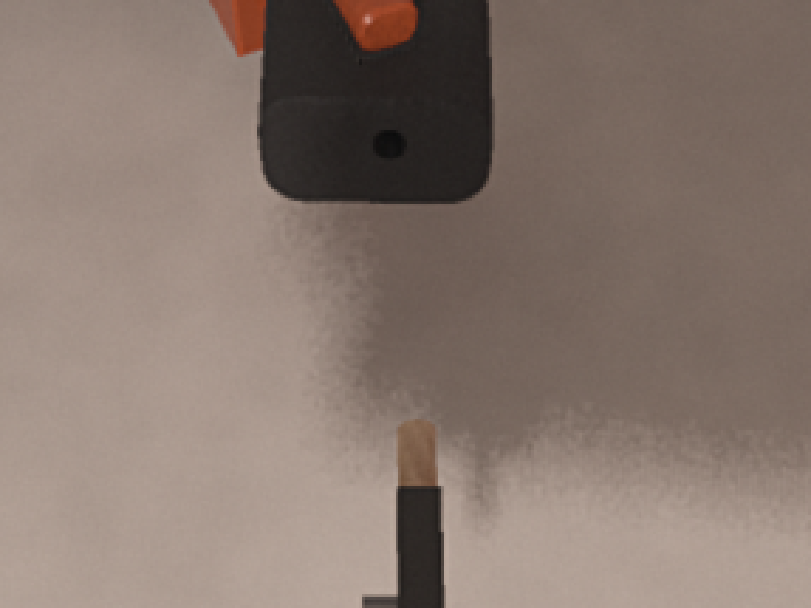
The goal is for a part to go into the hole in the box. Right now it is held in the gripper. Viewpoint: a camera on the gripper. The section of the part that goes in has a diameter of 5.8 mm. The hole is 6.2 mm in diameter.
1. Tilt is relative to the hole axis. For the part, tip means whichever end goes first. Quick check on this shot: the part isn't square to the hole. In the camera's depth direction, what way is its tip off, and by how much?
Toward the camera, 4°
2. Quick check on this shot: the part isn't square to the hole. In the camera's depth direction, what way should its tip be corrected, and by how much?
Away from the camera, 4°
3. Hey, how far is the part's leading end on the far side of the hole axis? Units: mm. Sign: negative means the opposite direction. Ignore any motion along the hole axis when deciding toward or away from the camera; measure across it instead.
-8.5
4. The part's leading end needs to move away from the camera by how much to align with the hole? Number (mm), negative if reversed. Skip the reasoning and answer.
+8.5
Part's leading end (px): [416, 429]
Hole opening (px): [389, 144]
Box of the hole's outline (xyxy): [371, 129, 406, 159]
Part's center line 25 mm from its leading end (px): [419, 582]
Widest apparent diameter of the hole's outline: 35 px
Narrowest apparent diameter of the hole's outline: 30 px
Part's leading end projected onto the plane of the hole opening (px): [415, 102]
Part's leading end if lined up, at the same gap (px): [387, 463]
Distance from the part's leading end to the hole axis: 9.6 mm
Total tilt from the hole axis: 5 degrees
